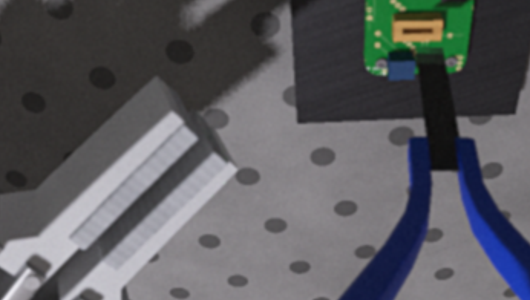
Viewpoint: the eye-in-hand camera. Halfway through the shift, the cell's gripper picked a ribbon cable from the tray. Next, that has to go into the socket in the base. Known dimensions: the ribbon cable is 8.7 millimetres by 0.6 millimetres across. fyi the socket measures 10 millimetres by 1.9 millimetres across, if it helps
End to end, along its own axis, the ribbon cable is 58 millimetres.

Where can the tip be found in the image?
(428, 47)

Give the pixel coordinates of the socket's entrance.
(418, 31)

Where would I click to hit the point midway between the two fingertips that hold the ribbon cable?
(440, 143)

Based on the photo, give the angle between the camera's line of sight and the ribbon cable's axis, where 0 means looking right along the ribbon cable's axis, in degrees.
30°

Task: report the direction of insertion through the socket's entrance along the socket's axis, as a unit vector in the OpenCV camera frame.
[-0.09, -0.66, 0.75]

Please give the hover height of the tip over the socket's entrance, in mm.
11.8 mm

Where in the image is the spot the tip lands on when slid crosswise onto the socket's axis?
(424, 51)

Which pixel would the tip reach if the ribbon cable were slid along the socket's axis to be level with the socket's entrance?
(422, 27)

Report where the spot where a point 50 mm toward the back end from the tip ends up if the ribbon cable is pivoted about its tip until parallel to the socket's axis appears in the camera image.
(461, 158)

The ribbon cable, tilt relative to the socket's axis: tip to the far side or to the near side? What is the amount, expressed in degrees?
Far side, 5°

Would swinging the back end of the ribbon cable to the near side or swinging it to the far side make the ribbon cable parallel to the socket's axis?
Far side

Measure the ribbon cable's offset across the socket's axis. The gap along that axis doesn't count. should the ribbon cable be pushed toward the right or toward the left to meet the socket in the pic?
toward the left

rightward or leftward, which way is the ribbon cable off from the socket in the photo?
rightward

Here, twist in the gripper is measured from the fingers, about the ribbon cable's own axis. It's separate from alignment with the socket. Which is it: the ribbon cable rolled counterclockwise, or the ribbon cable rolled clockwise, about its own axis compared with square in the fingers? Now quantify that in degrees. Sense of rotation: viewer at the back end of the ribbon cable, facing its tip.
Clockwise, 2°

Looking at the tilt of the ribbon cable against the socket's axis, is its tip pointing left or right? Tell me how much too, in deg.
Right, 4°

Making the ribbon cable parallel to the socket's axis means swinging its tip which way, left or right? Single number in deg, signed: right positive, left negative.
-4

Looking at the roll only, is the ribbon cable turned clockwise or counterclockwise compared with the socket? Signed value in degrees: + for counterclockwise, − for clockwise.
-2
